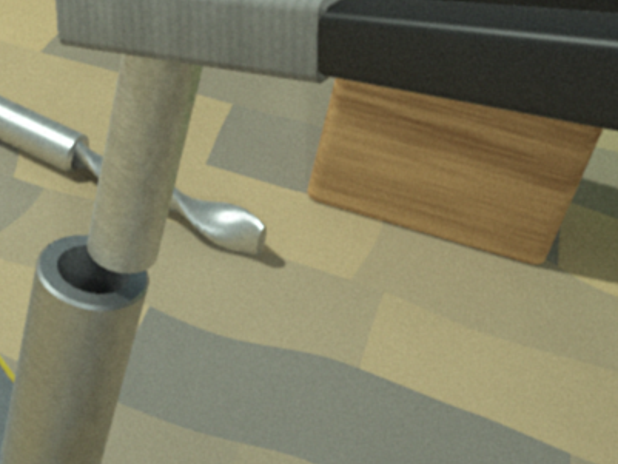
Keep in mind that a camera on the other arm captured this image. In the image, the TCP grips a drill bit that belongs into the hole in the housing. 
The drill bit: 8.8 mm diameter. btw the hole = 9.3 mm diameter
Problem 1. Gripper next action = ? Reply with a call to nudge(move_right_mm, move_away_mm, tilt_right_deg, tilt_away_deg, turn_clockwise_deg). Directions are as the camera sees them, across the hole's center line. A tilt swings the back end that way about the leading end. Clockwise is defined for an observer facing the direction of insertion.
nudge(-2.9, -0.4, 1, 2, 0)
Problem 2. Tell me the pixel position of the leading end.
(121, 254)
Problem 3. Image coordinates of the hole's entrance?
(93, 269)
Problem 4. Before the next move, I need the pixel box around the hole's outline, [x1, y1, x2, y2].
[57, 245, 129, 294]
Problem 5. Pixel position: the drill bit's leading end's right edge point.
(149, 260)
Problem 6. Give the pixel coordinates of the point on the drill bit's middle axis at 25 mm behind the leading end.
(157, 84)
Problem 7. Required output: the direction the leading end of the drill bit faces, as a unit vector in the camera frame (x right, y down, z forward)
[-0.12, 0.77, 0.63]
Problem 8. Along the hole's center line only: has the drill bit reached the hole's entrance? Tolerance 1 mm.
No
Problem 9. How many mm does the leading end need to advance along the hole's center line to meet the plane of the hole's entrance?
3.0 mm
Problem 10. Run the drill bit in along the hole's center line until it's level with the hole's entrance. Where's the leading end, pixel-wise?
(116, 272)
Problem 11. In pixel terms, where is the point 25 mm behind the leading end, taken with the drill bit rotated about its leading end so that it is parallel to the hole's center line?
(163, 81)
